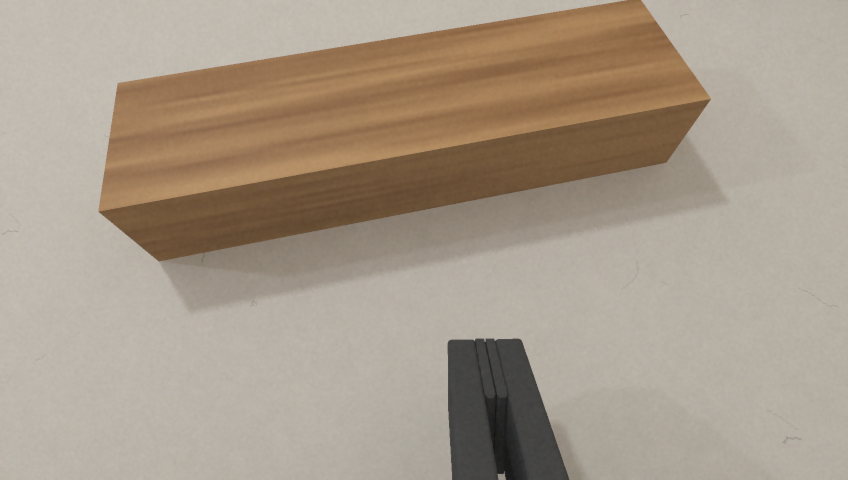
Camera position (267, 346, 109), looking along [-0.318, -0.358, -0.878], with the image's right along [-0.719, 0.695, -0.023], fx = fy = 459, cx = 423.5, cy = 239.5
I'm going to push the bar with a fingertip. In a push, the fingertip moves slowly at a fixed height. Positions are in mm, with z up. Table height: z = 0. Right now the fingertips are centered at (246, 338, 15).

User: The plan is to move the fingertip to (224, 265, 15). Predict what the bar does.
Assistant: It slides, and turns clockwise by about 20° (seen from above).

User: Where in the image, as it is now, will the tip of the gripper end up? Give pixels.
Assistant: (338, 122)

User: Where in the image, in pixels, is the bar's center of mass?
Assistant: (407, 125)
